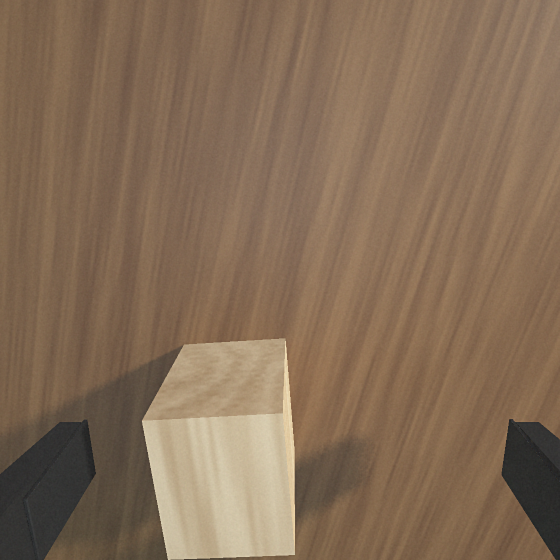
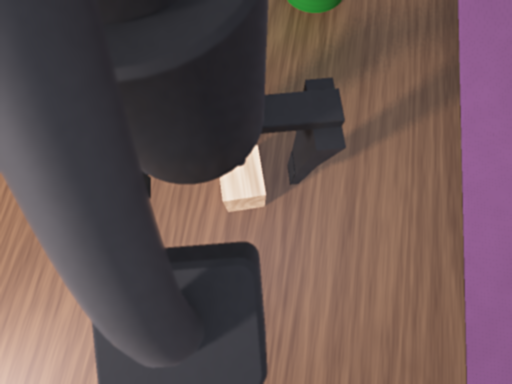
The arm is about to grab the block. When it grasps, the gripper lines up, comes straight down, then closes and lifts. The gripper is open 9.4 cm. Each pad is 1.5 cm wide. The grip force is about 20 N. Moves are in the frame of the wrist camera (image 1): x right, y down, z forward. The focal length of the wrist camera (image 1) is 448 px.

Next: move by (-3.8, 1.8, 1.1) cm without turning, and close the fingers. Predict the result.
It slips out as the fingers close.

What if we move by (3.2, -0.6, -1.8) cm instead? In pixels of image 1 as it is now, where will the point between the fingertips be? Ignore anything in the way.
(469, 453)
